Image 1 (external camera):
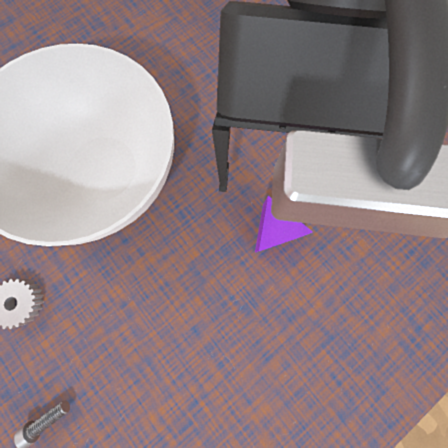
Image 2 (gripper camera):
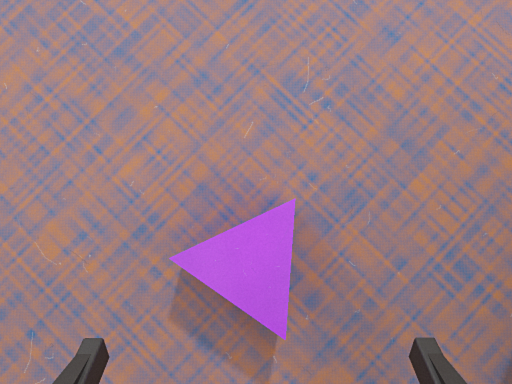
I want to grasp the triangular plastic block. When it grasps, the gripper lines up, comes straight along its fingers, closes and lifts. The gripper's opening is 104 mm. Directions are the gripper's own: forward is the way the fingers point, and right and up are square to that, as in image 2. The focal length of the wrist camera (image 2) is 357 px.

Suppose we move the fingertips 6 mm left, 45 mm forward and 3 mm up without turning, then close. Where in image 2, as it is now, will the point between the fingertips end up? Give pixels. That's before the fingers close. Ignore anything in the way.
[245, 254]

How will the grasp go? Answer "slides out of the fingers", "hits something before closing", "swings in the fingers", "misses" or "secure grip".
secure grip
